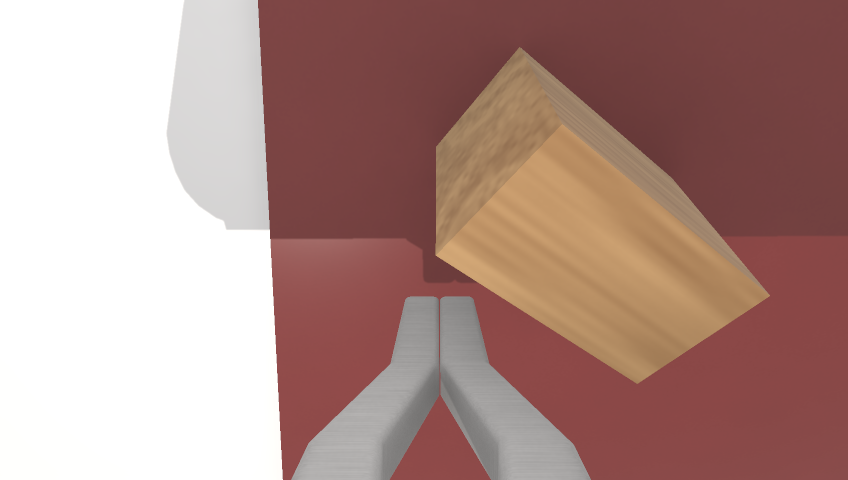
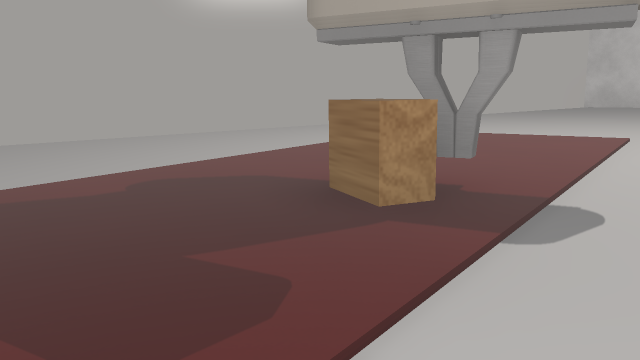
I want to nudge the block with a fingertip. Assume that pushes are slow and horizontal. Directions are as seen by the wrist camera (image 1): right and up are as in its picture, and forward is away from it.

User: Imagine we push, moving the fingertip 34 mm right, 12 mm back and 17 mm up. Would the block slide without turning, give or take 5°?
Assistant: No.

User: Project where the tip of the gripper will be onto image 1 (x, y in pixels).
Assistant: [601, 244]

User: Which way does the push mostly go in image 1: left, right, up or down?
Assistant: right

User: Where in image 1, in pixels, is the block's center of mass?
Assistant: [576, 209]

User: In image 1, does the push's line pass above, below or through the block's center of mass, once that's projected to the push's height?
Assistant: Below it

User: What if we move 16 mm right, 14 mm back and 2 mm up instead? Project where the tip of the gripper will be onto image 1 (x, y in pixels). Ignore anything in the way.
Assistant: [517, 315]

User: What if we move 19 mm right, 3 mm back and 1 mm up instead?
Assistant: [521, 311]
